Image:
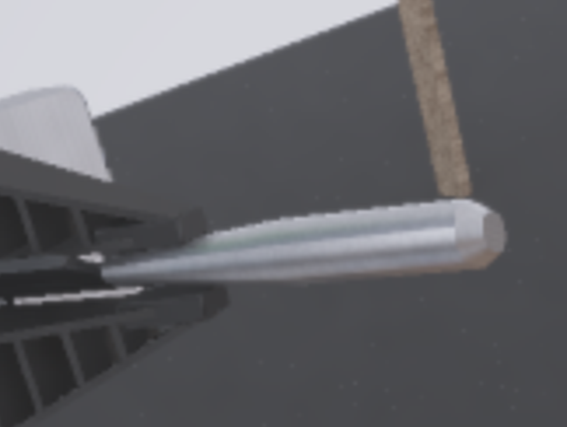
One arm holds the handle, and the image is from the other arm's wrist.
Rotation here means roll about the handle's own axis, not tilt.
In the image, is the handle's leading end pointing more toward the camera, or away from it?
toward
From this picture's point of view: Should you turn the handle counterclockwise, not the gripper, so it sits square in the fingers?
yes
